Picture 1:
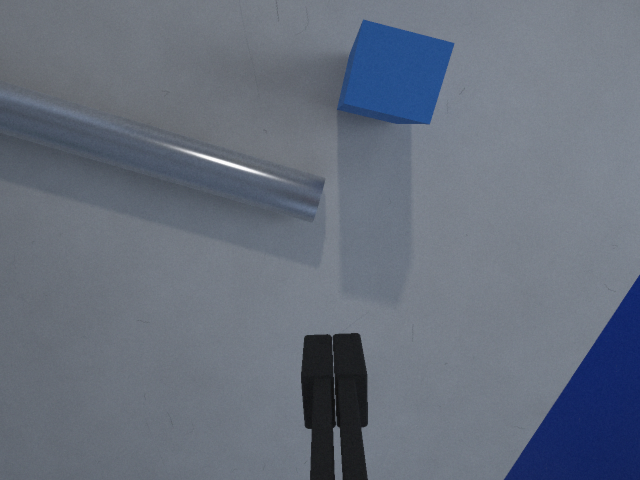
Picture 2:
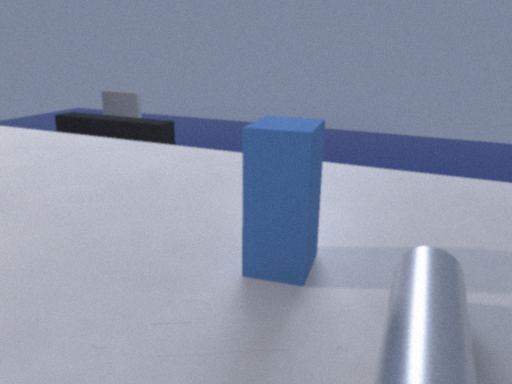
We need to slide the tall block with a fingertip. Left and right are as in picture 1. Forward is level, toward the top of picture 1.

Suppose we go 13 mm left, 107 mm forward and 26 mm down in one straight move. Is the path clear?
Yes.
